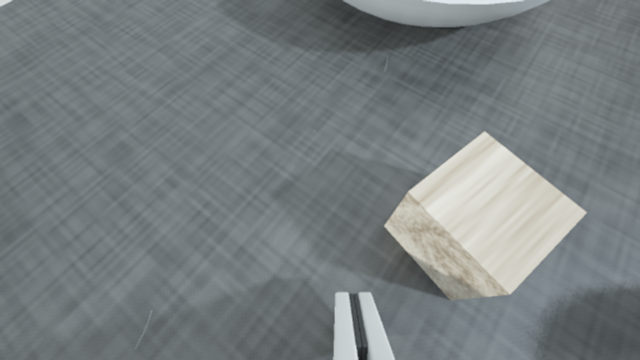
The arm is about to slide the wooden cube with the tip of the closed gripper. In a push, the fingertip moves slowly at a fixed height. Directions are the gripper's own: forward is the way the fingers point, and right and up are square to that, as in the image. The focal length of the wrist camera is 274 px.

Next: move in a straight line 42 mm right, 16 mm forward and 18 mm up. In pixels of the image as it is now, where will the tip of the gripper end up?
[462, 248]

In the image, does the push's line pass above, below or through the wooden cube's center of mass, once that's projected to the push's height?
Below it

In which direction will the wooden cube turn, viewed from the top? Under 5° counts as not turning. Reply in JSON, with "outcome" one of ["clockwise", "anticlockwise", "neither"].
{"outcome": "anticlockwise"}
